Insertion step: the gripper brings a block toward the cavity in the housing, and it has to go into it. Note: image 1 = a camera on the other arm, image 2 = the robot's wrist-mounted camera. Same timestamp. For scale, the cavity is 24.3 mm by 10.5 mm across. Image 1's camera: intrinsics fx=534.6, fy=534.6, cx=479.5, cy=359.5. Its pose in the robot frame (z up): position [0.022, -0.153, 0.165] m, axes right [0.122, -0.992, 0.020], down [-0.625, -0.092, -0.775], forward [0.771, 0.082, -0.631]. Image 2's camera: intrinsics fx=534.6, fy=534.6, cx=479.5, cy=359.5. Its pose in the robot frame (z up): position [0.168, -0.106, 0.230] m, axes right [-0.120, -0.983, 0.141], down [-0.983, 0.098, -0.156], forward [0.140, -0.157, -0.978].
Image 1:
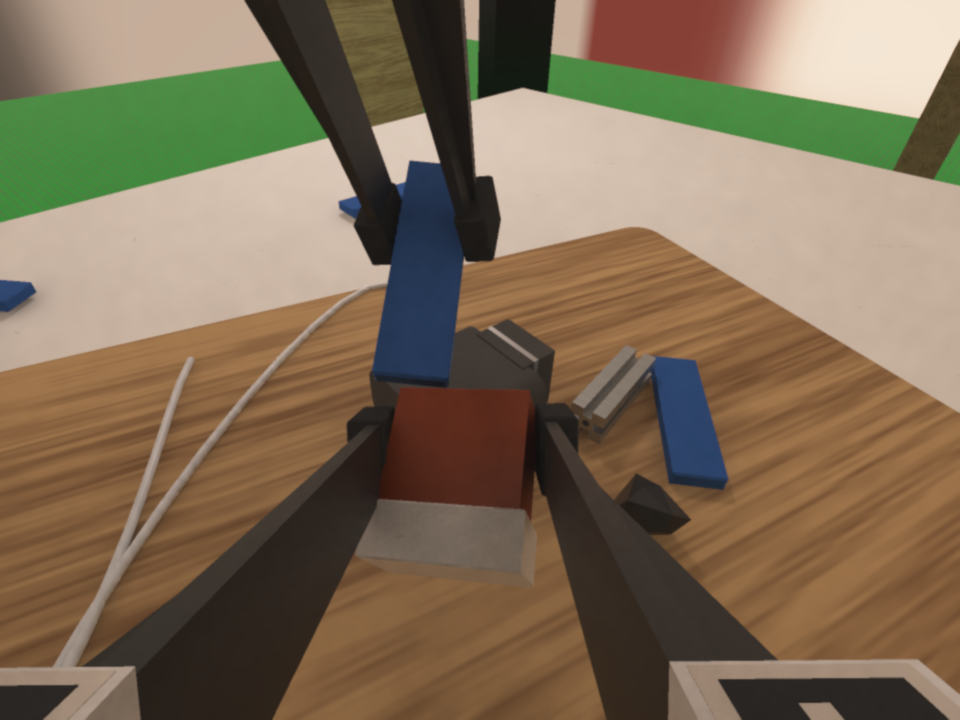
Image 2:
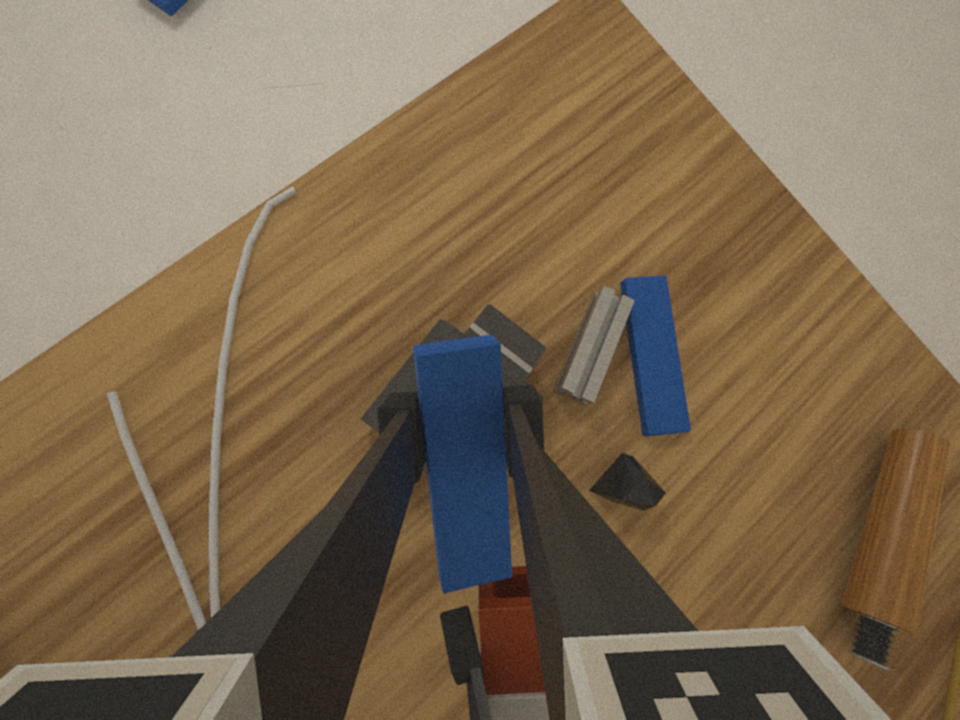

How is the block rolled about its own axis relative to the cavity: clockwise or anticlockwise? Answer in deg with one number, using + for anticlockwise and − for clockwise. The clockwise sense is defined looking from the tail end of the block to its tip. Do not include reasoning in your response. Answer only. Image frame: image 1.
14
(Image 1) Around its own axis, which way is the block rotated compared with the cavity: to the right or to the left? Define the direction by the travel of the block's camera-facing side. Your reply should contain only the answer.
right
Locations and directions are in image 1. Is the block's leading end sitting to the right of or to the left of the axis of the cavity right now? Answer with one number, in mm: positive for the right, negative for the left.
-17
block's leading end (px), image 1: (410, 381)
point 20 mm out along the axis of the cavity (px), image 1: (480, 339)
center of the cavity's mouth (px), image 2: (533, 584)
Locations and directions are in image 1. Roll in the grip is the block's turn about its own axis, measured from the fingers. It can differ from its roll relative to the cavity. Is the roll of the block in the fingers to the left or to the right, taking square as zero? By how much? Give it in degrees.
14° right
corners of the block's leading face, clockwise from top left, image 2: (440, 580), (504, 564), (510, 578), (444, 594)
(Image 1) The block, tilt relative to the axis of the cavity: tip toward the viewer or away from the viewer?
away
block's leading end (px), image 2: (475, 579)
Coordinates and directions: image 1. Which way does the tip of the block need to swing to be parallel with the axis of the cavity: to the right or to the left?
left
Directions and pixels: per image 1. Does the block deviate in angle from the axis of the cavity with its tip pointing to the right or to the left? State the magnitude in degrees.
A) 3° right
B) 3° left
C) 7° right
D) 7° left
A
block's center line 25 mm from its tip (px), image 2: (469, 507)
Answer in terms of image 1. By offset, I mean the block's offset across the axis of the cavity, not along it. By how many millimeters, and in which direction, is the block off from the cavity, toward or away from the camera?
3 mm away from the camera
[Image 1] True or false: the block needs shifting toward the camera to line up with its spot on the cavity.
True
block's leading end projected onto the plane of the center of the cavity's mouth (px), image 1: (407, 398)
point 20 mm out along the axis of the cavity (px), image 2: (531, 524)
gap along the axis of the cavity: 5 mm
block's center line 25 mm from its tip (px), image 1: (422, 299)
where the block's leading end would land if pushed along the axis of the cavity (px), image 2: (476, 594)
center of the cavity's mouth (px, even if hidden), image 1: (471, 404)
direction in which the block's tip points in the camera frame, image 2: [0.06, 0.93, 0.36]
